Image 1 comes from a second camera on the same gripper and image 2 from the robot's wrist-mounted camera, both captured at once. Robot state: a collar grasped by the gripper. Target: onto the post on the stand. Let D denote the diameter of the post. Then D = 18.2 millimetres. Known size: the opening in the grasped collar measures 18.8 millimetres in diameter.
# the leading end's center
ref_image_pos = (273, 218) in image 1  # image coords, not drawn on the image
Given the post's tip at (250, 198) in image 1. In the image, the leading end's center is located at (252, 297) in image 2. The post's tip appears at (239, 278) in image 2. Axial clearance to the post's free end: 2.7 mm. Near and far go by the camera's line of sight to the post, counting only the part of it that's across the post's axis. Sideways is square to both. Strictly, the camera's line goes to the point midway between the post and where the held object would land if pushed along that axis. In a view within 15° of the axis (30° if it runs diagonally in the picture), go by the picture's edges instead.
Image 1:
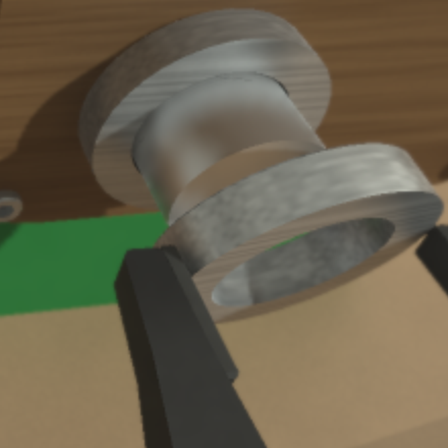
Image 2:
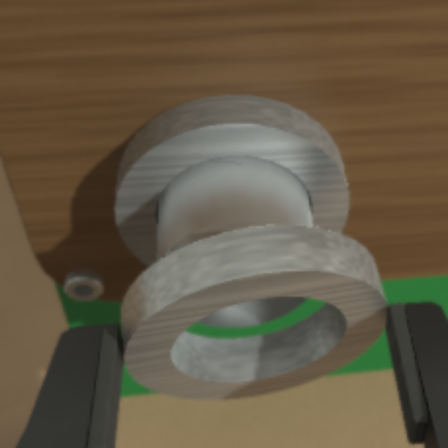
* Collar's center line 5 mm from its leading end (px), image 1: (298, 261)
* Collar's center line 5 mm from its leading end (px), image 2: (260, 338)
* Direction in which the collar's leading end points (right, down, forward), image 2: [-0.23, -0.78, 0.58]
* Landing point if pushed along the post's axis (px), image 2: (251, 278)
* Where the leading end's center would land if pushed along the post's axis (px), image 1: (261, 199)
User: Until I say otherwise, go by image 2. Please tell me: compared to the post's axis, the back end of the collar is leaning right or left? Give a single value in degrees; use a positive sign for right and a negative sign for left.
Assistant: +5.1
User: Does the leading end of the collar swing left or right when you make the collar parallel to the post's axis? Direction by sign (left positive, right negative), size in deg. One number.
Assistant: -5.1
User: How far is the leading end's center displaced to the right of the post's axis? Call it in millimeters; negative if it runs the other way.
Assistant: +1.4
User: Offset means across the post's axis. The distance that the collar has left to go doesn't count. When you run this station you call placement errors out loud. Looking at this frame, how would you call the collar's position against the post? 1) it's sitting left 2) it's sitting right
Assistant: 2
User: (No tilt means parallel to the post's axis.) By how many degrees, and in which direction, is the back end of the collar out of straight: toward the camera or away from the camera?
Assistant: 9.3°, away from the camera
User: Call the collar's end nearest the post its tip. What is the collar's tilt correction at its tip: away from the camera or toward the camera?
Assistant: The tip needs 9.3° away from the camera.
